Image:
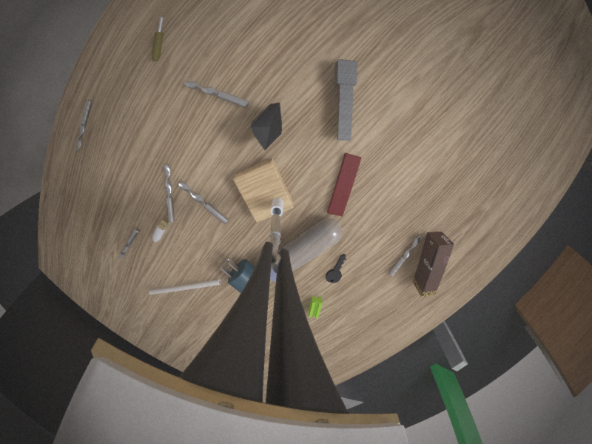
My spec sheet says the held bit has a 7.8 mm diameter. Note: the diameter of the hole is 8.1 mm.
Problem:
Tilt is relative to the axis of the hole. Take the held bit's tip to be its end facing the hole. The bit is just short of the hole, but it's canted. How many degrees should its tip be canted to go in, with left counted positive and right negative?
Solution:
-3°

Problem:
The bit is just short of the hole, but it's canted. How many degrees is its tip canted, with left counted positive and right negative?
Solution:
+3°

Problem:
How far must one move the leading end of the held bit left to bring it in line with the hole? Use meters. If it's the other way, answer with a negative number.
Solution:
0.000

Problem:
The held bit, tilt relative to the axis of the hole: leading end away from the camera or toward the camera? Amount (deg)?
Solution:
toward, 1°

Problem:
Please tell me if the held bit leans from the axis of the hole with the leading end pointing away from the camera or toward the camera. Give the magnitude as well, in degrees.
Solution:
toward, 1°
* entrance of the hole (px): (276, 211)
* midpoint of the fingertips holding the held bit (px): (275, 248)
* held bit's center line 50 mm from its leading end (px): (275, 252)
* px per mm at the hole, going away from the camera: 1.0
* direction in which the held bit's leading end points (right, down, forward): [-0.07, -0.48, 0.87]
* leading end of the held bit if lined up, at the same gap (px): (275, 217)
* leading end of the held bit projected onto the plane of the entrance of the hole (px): (276, 212)
